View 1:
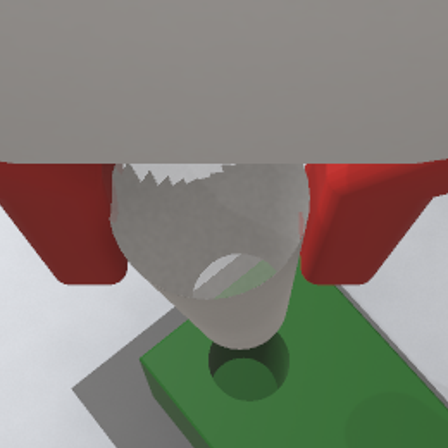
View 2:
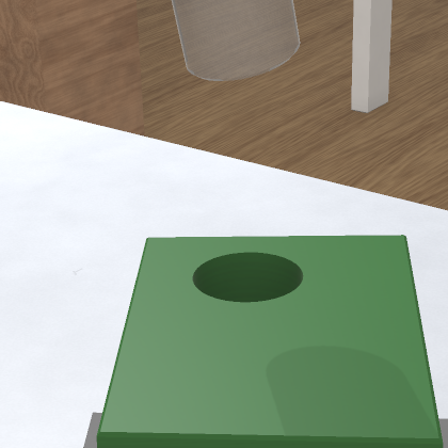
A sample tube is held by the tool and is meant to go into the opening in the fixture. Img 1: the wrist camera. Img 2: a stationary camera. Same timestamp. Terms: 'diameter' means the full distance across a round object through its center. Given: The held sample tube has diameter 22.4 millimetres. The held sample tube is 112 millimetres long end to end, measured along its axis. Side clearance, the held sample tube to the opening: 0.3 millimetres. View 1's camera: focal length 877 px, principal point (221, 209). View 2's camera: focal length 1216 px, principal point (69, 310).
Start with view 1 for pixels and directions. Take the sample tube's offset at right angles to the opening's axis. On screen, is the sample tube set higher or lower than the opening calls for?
higher

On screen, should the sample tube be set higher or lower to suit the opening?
lower

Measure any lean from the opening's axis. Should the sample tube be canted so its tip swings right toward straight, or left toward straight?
Left

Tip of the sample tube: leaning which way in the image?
Right

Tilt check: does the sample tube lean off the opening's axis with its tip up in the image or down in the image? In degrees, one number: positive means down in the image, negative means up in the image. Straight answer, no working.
-10
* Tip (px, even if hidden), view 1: (239, 301)
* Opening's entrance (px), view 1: (249, 360)
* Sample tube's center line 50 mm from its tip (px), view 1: (231, 273)
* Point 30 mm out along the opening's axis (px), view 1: (253, 334)
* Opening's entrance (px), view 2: (247, 276)
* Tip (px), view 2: (243, 58)
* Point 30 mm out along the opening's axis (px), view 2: (244, 141)
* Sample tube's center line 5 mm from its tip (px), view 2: (238, 34)
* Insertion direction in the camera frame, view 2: [0.09, 0.88, 0.47]
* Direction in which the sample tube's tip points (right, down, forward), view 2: [0.25, 0.82, 0.52]
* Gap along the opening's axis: 45.0 mm
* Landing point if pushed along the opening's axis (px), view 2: (247, 264)
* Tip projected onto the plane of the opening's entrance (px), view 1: (235, 345)

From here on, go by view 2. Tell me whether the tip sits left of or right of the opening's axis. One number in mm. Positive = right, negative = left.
+0.1

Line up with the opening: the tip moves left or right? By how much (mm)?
Left, 0.1 mm
